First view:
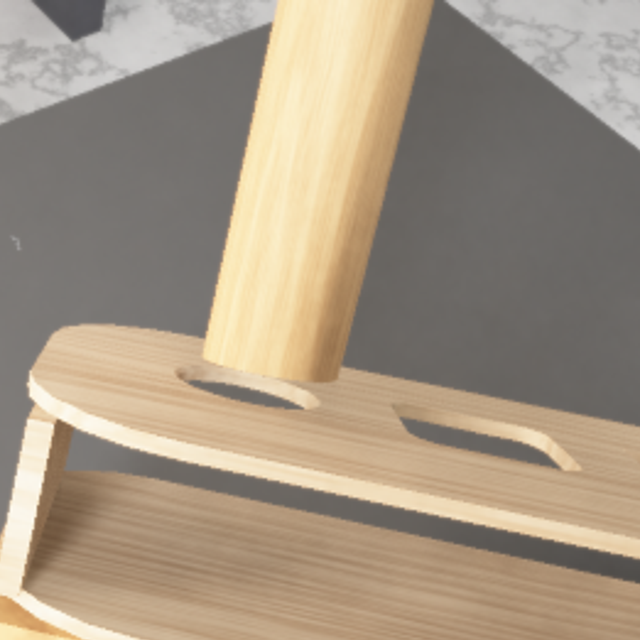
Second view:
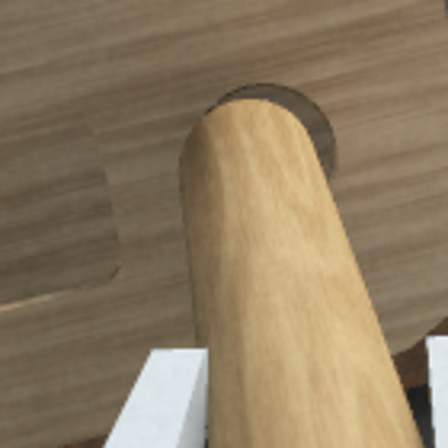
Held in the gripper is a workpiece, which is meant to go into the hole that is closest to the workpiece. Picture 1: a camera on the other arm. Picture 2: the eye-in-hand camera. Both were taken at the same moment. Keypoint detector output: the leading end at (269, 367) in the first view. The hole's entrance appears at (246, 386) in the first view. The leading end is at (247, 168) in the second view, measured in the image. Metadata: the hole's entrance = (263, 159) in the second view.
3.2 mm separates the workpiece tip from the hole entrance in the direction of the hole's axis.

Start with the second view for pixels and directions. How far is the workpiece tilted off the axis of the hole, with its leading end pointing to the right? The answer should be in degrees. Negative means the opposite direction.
-2

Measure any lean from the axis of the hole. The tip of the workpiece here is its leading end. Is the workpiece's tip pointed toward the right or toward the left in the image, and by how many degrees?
Toward the left, 2°

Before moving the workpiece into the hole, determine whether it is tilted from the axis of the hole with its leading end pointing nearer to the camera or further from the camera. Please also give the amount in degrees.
3° nearer

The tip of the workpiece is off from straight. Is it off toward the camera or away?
toward

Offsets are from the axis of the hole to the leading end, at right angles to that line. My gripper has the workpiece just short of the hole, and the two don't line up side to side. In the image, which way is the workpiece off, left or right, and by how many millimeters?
Left, 2.1 mm
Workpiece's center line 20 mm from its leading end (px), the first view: (306, 206)
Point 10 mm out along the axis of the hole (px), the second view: (266, 184)
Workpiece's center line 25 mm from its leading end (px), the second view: (266, 250)
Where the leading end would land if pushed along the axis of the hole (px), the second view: (246, 160)
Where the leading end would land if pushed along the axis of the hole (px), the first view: (262, 390)
